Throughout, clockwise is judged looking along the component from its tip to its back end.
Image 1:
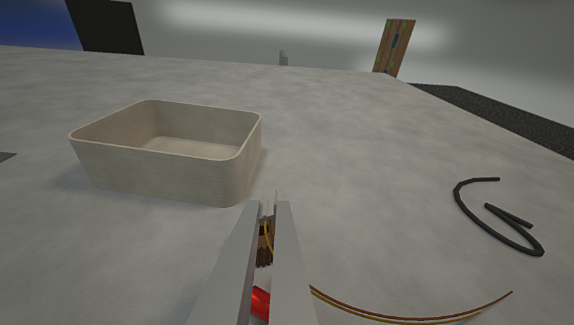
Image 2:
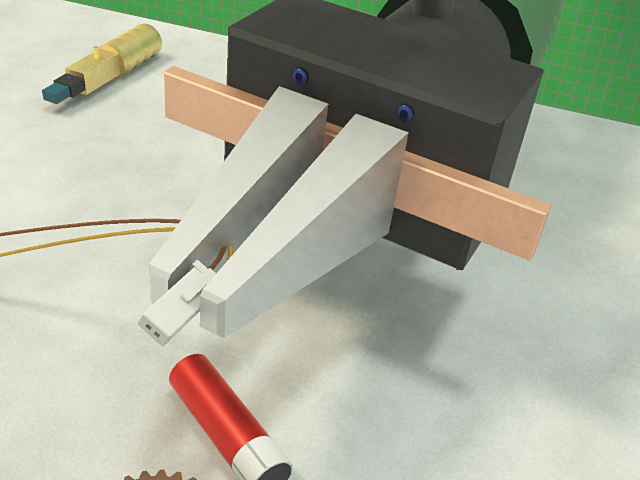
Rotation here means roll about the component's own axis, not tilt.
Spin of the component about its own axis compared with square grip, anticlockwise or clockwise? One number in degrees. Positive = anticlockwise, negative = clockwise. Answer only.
-25
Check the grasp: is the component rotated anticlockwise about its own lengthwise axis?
no
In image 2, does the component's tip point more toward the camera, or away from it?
toward
